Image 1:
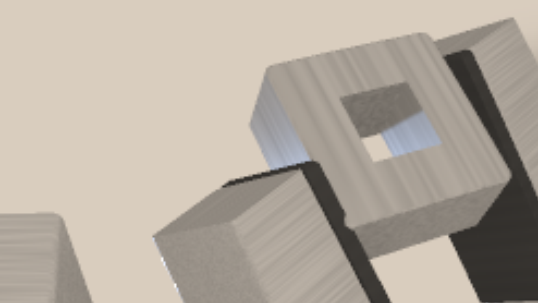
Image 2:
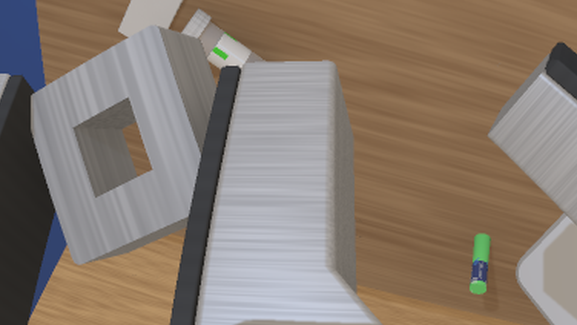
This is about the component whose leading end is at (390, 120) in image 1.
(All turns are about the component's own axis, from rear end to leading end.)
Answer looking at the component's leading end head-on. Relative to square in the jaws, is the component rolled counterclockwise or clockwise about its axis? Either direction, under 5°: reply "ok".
clockwise

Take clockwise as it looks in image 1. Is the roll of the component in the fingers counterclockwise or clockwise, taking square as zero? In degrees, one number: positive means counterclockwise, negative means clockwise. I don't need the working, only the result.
-22
